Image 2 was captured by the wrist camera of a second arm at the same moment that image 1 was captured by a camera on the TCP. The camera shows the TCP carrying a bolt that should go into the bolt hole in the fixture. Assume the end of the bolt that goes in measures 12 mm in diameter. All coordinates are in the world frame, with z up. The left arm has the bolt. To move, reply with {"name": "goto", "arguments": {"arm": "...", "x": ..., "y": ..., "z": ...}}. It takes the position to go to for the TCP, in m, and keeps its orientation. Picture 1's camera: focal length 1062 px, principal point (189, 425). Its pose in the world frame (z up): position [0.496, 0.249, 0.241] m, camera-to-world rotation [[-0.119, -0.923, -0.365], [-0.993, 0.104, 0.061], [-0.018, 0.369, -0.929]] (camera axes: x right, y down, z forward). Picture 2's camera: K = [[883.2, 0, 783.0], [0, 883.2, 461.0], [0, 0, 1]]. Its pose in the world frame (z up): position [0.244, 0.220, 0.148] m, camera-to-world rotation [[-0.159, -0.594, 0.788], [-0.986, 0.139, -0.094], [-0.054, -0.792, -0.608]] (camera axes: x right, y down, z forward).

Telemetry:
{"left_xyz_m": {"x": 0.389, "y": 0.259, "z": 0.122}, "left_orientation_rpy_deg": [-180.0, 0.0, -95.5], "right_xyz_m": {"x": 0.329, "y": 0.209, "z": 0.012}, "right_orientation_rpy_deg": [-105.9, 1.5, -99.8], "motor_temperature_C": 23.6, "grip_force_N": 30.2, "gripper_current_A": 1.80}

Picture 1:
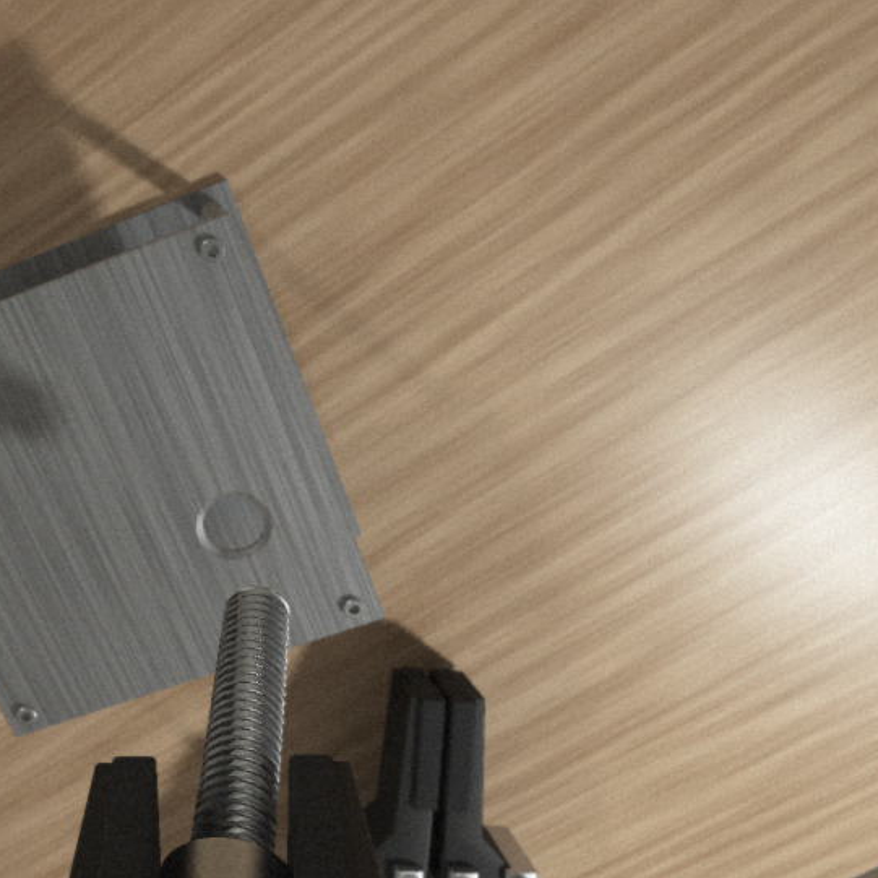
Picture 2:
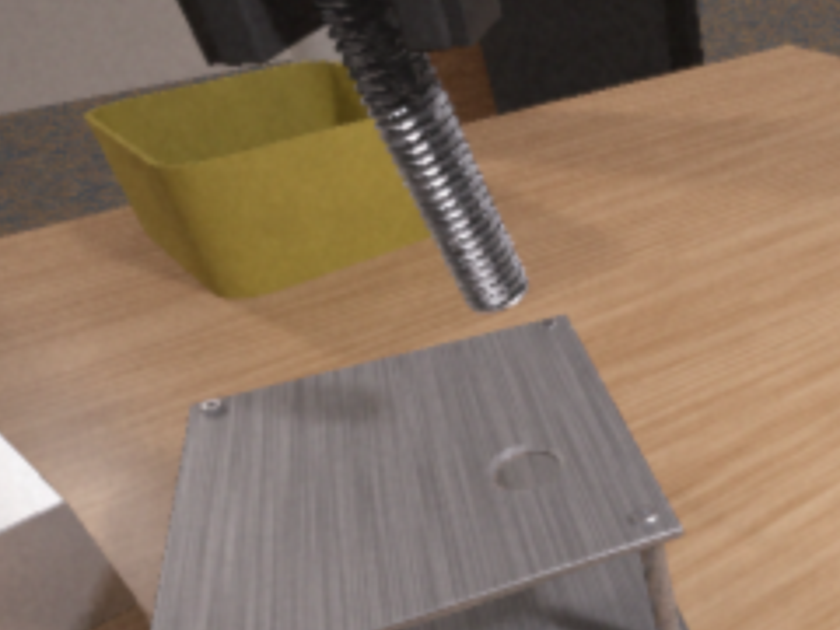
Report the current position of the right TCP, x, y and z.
{"x": 0.329, "y": 0.209, "z": 0.012}
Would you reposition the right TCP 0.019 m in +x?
{"name": "goto", "arguments": {"arm": "right", "x": 0.348, "y": 0.209, "z": 0.012}}
